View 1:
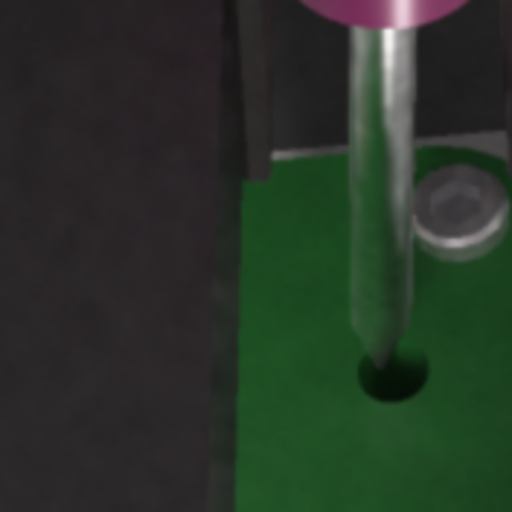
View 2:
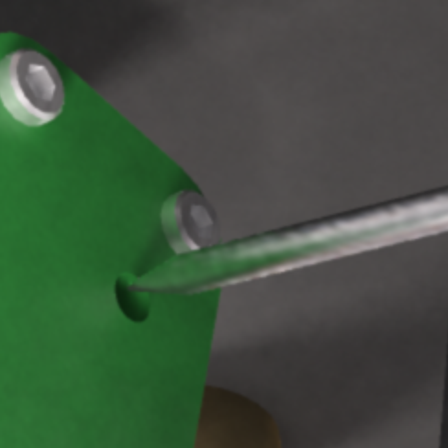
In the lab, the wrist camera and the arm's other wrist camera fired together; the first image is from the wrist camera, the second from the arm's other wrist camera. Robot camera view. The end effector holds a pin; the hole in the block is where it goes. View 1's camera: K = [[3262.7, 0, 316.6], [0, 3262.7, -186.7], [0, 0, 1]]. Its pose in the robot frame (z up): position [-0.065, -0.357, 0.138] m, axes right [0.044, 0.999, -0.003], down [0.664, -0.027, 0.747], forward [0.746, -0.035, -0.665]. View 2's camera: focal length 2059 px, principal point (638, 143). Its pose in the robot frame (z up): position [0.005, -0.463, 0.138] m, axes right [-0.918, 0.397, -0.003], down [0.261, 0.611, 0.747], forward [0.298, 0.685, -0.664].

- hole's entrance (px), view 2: (132, 297)
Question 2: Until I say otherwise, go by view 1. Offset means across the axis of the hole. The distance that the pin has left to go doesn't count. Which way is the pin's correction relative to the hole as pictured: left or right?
Right
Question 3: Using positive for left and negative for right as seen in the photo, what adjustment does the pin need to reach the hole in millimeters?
-0.6 mm
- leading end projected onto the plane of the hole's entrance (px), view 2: (127, 288)
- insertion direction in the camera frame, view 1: [0.16, 0.66, 0.74]
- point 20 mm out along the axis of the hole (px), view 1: (339, 168)
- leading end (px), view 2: (129, 287)
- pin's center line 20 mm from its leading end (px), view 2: (354, 231)
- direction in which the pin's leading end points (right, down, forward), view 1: [0.01, 0.66, 0.75]
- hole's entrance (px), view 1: (393, 371)
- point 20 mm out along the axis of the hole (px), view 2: (336, 217)
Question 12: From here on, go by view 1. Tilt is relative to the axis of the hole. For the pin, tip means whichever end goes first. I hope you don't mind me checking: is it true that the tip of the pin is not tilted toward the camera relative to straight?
Yes
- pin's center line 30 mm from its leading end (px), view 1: (382, 45)
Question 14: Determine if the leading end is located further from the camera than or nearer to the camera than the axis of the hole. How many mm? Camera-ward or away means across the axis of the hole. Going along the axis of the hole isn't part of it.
further, 0.6 mm
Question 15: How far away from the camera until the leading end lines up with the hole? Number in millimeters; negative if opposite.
-0.6
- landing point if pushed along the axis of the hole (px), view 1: (380, 366)
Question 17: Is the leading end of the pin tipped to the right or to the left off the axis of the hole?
left
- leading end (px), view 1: (380, 364)
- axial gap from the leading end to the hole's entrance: 0.2 mm
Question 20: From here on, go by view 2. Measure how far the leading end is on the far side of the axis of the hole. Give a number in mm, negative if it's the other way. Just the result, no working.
-0.2
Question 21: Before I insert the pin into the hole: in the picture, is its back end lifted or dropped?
Dropped
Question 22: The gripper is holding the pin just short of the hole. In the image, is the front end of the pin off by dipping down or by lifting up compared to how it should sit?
up
